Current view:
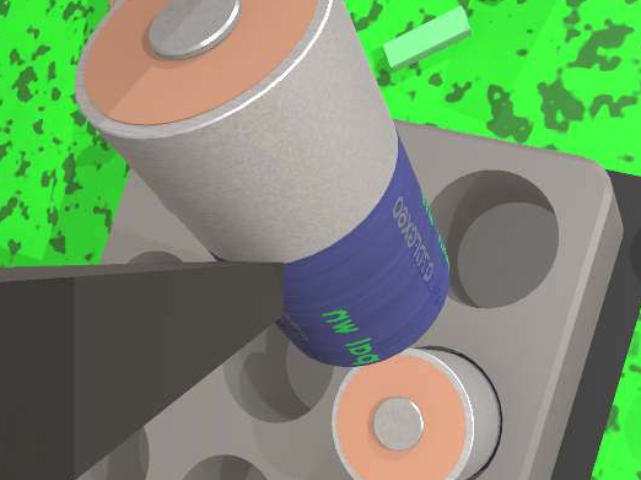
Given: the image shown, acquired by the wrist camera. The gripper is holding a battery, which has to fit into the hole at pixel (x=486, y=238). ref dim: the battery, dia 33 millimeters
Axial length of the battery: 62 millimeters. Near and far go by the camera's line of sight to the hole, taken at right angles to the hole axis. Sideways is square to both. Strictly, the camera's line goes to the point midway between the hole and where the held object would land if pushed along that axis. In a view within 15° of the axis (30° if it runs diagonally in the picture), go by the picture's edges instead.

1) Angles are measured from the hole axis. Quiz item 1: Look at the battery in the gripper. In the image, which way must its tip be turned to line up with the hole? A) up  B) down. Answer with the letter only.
A
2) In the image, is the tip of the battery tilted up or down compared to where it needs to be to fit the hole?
down
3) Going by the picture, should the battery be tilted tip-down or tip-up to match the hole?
tip-up
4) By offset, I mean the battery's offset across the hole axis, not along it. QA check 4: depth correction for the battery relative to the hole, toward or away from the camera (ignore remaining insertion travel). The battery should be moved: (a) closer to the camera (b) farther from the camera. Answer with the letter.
a
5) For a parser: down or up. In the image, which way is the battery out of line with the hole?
down
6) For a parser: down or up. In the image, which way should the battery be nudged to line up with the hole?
up
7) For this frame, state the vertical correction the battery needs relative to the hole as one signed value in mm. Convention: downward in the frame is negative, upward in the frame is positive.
+20.6 mm
